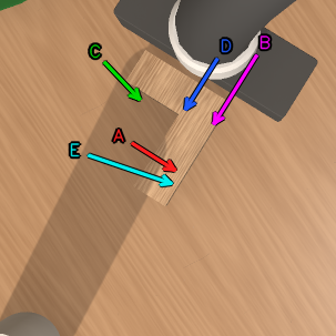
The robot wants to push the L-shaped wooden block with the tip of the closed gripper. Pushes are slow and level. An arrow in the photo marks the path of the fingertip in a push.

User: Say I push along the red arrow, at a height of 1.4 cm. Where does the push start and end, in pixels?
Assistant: From [132, 143] to [174, 169]

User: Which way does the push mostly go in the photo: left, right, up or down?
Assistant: right

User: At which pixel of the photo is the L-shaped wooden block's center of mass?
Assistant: [175, 123]

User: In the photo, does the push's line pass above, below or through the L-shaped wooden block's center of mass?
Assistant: Below it

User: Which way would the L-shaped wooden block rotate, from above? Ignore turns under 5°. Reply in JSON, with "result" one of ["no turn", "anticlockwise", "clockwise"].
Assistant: {"result": "anticlockwise"}
